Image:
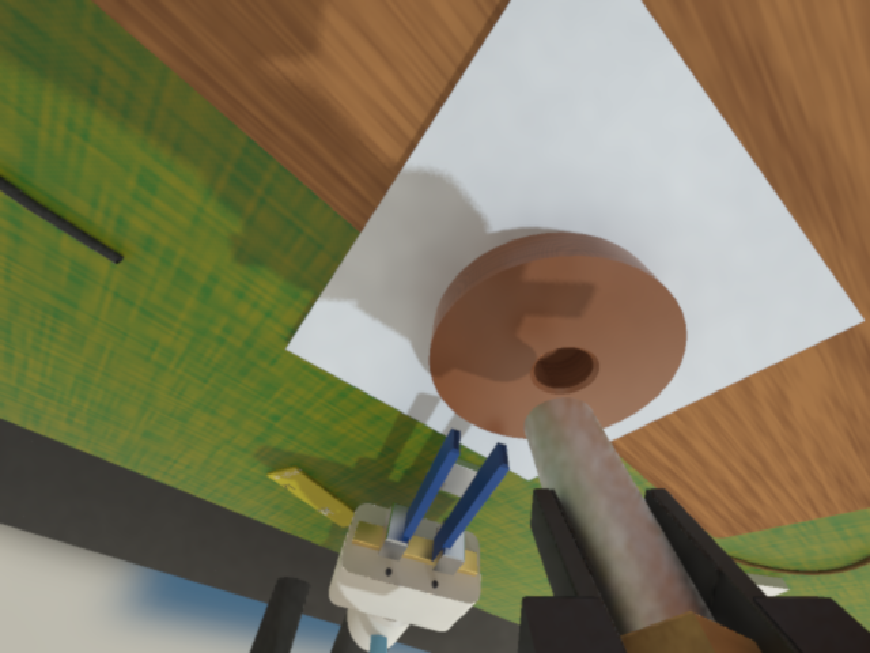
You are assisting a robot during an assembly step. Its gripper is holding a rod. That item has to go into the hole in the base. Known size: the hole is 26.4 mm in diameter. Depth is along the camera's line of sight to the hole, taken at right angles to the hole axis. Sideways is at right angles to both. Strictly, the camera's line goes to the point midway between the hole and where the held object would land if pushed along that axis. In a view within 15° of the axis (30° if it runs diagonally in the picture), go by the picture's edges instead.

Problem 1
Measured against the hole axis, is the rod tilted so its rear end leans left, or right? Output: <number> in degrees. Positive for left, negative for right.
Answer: -7
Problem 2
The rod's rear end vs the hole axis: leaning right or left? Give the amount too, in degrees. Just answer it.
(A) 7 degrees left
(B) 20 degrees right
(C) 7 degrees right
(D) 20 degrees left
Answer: C
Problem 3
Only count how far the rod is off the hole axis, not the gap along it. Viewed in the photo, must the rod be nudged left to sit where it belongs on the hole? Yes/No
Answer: No
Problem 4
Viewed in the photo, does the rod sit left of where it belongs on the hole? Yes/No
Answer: Yes
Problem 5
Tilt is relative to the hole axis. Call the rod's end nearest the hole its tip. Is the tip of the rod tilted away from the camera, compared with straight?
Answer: Yes
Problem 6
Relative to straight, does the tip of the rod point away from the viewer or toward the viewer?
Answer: away
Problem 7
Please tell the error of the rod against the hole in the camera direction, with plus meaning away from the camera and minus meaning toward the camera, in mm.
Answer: -7 mm
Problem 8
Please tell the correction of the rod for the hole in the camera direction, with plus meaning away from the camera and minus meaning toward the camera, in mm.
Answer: +7 mm
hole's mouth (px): (564, 372)
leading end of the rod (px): (558, 423)
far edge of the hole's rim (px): (569, 390)
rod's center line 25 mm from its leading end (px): (585, 484)
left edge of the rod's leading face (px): (525, 432)
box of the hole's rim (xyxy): [534, 350, 594, 391]
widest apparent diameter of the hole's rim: 61 px
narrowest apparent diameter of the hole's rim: 40 px
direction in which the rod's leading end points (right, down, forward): [0.00, -0.50, 0.87]
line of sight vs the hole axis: 47 degrees
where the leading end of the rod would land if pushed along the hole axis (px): (543, 366)
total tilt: 8 degrees
